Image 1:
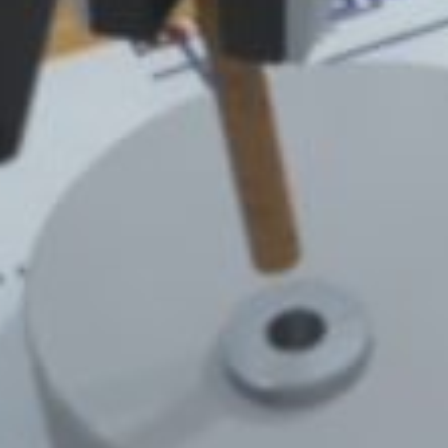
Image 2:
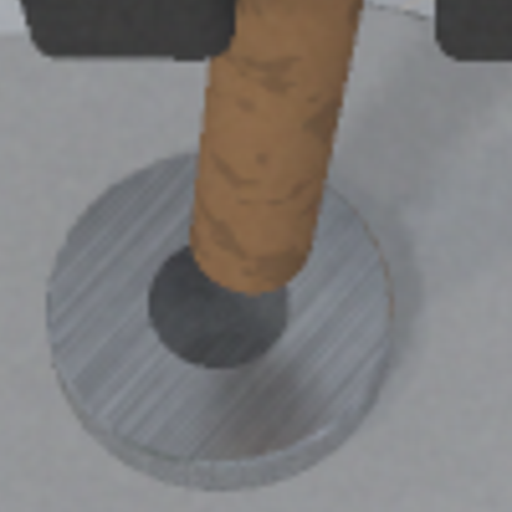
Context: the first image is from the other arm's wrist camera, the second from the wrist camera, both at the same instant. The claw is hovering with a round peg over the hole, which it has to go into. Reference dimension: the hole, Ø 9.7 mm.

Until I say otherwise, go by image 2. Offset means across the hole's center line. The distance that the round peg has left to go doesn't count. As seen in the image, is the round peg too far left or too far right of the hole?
Too far right
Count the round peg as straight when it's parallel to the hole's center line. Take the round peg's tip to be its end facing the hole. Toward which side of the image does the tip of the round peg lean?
Left
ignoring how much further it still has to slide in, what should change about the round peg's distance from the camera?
make it farther
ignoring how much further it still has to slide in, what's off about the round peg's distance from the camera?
it's too close
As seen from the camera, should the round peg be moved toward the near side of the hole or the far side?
far
